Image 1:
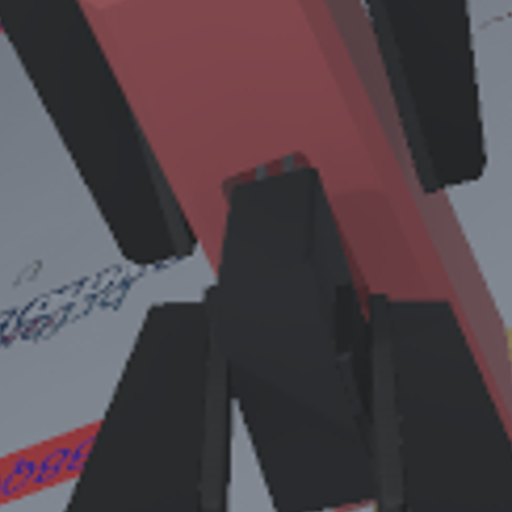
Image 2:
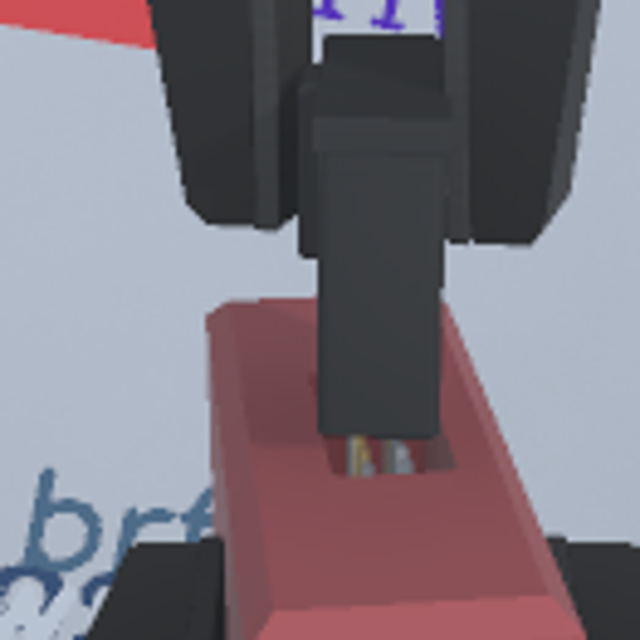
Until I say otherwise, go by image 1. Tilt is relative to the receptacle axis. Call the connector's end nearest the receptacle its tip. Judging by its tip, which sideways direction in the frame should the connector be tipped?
Left
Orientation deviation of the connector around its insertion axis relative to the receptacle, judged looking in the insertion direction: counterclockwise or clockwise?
clockwise
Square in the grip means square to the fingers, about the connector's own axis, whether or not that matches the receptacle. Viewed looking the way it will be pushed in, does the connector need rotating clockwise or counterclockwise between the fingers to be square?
clockwise
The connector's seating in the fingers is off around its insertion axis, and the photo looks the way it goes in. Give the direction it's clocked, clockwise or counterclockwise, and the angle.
counterclockwise, 16°
